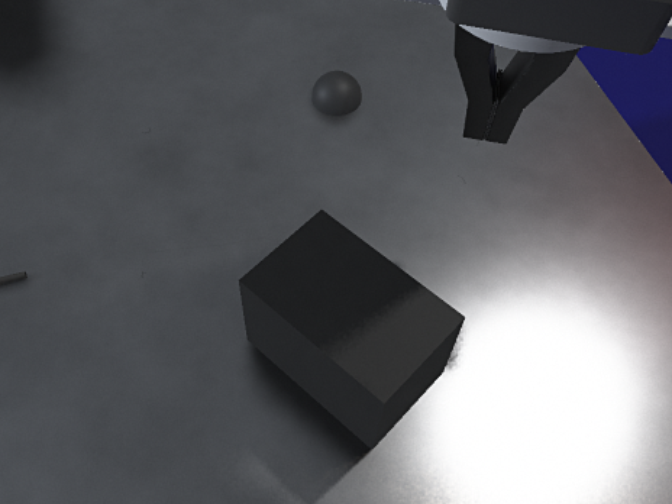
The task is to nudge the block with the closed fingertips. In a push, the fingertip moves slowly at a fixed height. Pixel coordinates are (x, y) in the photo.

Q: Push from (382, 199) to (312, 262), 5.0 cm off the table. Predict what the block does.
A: It slides, and turns counterclockwise by about 25° (seen from above).
